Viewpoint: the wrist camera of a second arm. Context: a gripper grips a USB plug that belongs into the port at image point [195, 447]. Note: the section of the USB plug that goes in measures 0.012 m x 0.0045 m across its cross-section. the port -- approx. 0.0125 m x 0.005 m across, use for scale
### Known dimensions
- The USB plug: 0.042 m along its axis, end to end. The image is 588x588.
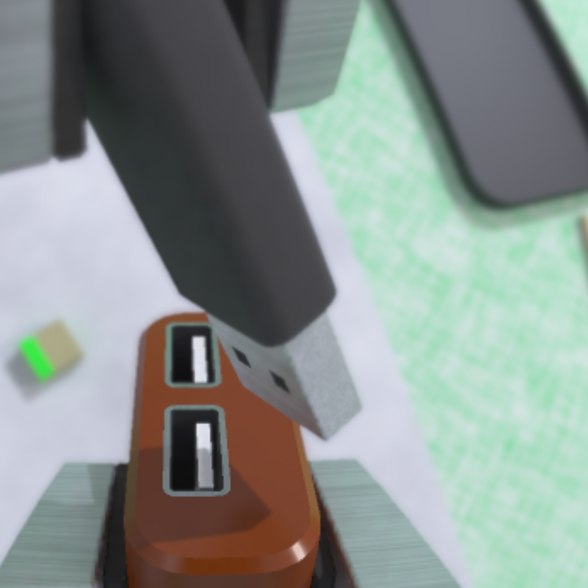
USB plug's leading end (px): [300, 397]
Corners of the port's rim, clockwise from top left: [170, 409], [217, 409], [224, 491], [169, 492]
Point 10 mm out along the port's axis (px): [196, 365]
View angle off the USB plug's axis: 46°
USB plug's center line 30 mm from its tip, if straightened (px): [329, 46]
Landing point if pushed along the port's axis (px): [291, 477]

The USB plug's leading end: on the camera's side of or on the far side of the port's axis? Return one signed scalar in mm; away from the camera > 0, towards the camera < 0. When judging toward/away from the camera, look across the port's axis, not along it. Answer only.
-3.5

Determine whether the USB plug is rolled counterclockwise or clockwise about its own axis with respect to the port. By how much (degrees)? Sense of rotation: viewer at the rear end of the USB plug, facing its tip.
Counterclockwise, 32°

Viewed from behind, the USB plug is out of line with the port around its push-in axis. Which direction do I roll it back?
Clockwise

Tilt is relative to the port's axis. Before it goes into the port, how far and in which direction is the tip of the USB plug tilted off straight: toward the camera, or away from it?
9° away from the camera

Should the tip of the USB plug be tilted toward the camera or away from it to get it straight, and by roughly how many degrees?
Toward the camera, 9°

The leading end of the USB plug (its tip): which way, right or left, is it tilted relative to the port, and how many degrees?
Right, 22°

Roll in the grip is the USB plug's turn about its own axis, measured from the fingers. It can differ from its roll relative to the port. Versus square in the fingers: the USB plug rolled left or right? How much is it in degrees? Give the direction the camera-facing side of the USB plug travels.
Left, 1°
